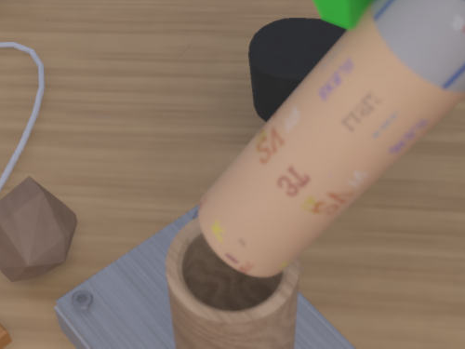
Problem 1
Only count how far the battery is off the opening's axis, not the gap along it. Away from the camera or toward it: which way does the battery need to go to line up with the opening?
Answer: away

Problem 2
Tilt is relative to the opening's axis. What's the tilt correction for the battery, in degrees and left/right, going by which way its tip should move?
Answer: 31° right

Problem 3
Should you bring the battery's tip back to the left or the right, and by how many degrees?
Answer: The right, 31°

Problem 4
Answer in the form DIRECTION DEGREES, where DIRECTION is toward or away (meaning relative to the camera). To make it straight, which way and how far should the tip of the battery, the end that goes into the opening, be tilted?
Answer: away 4

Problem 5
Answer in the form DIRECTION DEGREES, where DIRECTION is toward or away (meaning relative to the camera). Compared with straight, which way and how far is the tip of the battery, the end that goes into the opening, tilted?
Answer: toward 4

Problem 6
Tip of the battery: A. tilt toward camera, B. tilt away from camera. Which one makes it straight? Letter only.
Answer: B

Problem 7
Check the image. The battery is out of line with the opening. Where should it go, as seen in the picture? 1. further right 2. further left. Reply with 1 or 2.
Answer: 2
